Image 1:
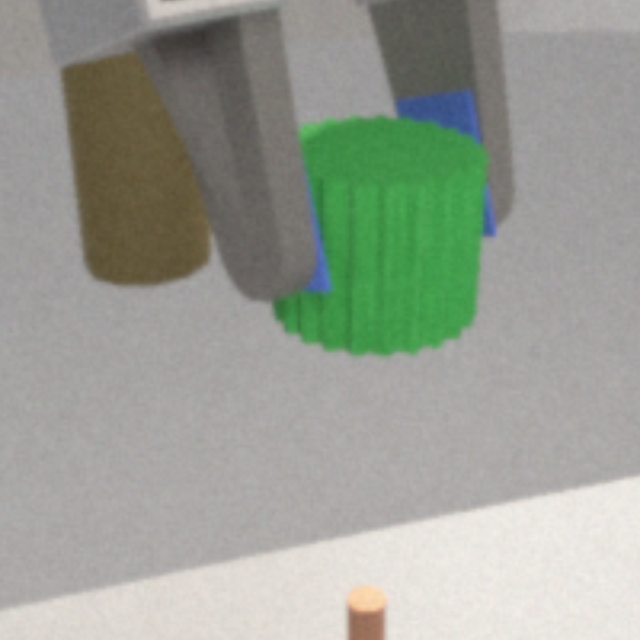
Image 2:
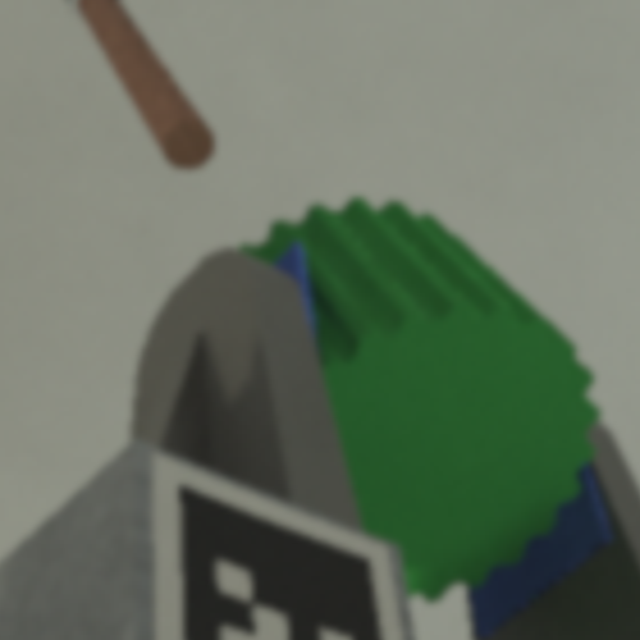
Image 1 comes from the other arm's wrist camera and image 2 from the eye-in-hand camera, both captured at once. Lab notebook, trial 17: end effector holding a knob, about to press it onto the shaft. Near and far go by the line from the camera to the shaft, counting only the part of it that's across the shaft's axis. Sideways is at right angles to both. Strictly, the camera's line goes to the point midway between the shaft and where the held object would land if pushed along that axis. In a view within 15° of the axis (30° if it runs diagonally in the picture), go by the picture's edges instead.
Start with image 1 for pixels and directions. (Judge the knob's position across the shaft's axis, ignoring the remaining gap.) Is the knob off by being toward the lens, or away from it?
Toward the lens, 1.5 mm.
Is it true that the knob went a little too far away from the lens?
No
